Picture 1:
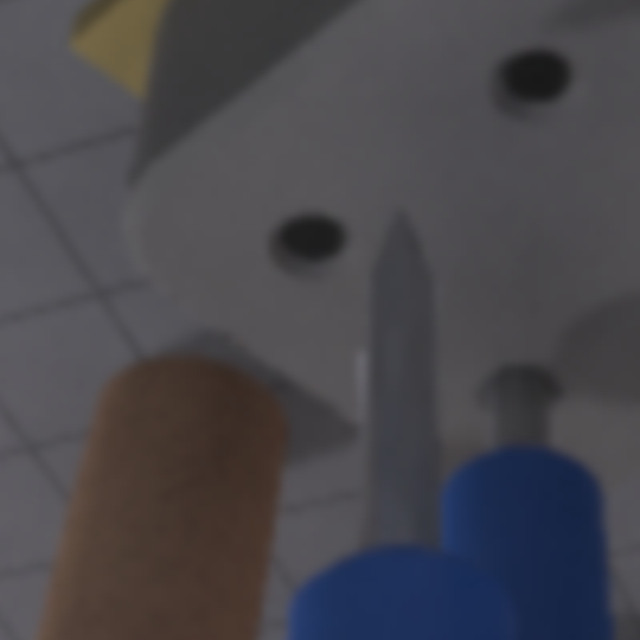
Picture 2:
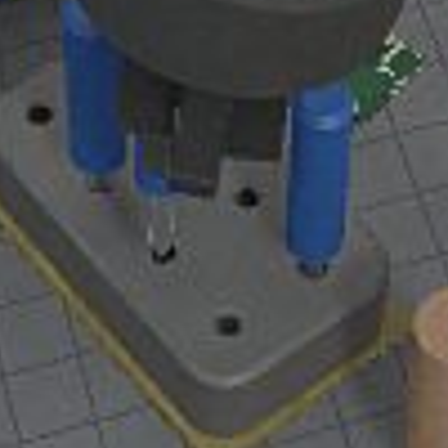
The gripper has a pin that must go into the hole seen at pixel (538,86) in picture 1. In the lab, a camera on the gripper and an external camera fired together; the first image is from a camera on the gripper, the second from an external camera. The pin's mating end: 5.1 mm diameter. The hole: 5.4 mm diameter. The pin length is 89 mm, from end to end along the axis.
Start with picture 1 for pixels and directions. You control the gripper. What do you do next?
Move the pin 10.3 mm to the right and 0.8 mm nearer to the camera. Then push it straight in.
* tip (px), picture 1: [400, 212]
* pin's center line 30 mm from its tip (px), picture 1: [400, 560]
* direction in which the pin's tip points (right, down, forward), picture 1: [0.00, -0.67, 0.74]
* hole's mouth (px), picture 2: [163, 249]
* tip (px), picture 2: [161, 257]
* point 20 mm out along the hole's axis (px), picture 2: [162, 202]
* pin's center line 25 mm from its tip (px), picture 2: [163, 195]
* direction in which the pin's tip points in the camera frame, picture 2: [-0.11, 0.62, 0.77]
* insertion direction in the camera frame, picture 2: [-0.08, 0.62, 0.78]
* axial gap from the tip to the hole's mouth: 13.0 mm
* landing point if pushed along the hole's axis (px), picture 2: [161, 287]
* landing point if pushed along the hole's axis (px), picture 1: [403, 96]

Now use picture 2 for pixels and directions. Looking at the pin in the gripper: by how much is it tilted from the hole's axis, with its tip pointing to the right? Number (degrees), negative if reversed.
-2
